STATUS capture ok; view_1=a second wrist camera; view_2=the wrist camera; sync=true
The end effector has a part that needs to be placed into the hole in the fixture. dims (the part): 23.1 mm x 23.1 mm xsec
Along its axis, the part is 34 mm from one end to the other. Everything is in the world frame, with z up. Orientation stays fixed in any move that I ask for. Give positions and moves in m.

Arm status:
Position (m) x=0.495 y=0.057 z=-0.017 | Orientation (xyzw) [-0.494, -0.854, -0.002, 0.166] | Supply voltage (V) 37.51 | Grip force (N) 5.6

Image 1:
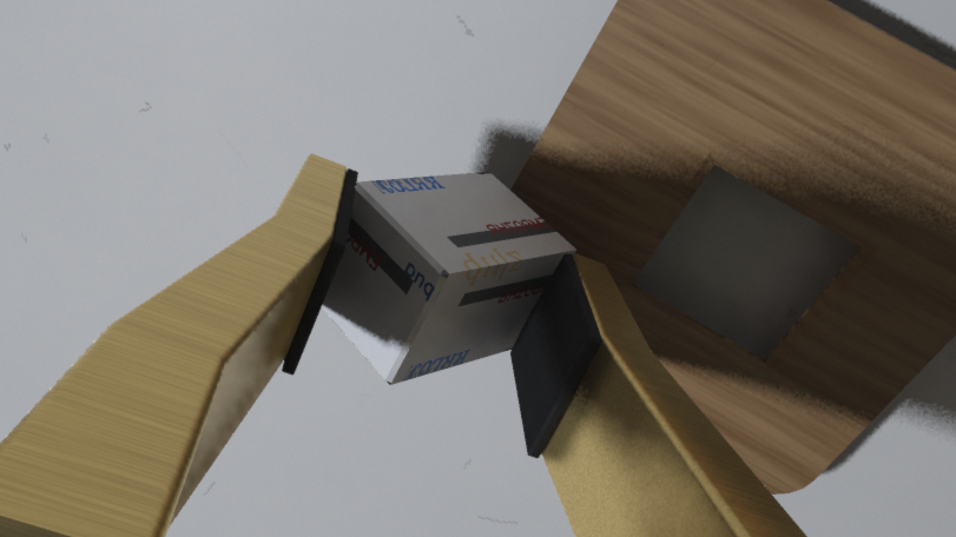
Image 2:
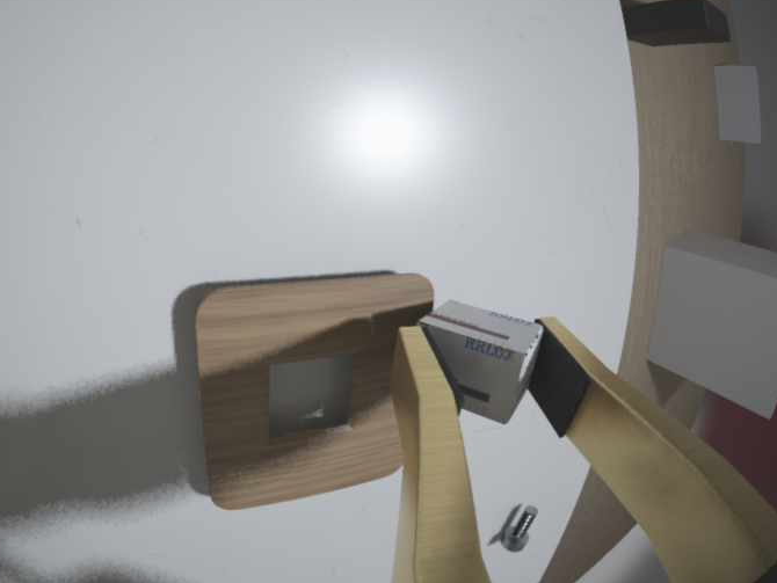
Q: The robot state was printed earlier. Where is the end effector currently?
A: x=0.495 y=0.057 z=-0.017
